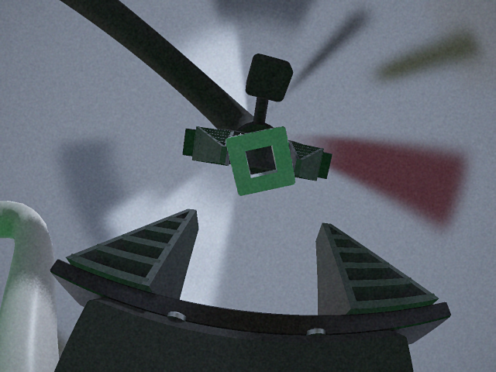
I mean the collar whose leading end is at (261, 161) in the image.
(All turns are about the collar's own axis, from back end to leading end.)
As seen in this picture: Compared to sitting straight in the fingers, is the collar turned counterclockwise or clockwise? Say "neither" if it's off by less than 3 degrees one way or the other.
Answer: counterclockwise

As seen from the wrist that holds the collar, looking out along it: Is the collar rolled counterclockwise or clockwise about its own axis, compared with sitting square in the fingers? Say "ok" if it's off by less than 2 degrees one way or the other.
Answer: clockwise

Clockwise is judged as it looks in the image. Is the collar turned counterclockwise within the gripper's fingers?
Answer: yes

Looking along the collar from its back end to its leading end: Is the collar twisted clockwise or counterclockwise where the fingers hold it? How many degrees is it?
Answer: clockwise, 22 degrees
